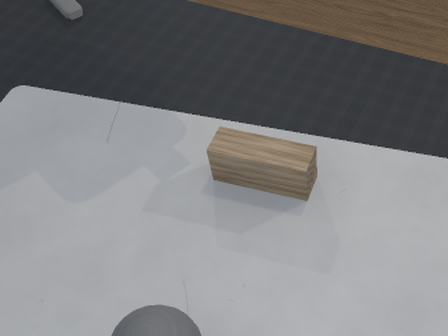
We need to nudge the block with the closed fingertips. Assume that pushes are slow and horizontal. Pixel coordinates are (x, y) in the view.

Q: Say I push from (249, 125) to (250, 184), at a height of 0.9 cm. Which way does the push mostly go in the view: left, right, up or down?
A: down

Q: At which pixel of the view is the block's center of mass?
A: (263, 163)

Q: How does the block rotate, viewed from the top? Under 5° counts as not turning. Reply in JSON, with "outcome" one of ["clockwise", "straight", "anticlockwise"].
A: {"outcome": "anticlockwise"}
